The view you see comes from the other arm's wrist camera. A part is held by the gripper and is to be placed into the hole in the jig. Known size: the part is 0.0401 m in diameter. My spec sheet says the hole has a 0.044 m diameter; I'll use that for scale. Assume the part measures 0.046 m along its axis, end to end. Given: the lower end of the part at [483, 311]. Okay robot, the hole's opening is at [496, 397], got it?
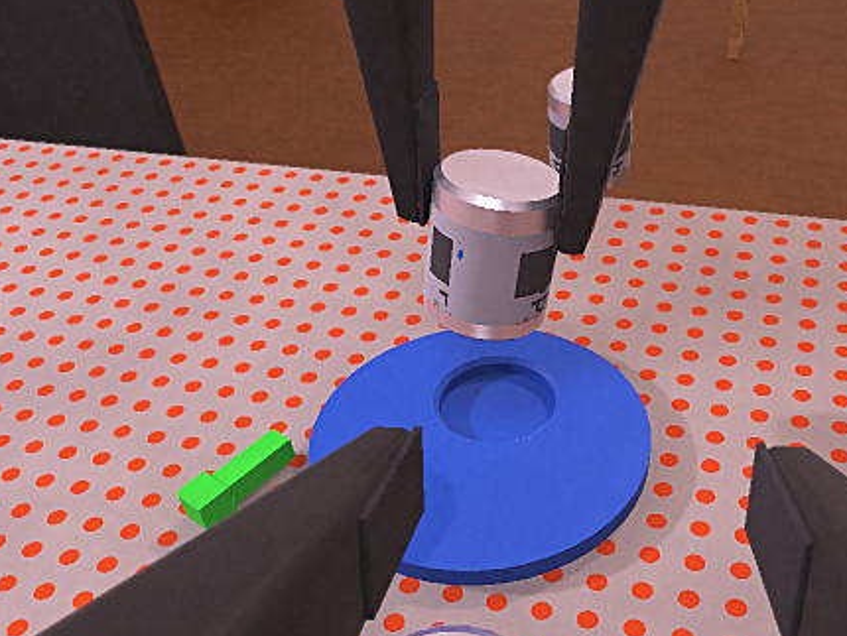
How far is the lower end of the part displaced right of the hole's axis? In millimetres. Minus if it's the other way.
-2

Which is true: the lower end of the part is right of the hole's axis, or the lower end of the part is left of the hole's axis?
left

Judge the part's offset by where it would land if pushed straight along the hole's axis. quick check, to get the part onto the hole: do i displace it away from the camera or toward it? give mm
away from the camera, 8 mm

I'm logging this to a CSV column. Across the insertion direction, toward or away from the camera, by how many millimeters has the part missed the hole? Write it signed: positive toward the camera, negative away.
8

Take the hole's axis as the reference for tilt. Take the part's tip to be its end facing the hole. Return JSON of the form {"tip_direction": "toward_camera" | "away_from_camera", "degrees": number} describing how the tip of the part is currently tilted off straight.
{"tip_direction": "toward_camera", "degrees": 6}

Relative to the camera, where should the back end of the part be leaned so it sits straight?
Toward the camera
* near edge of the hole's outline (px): [500, 438]
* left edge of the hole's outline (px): [438, 402]
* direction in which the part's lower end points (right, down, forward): [-0.14, 0.72, 0.68]
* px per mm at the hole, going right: 2.7

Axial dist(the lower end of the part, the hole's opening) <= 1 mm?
no
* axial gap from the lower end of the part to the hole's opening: 45 mm
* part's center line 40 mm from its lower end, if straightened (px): [474, 200]
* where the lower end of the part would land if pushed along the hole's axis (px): [492, 412]
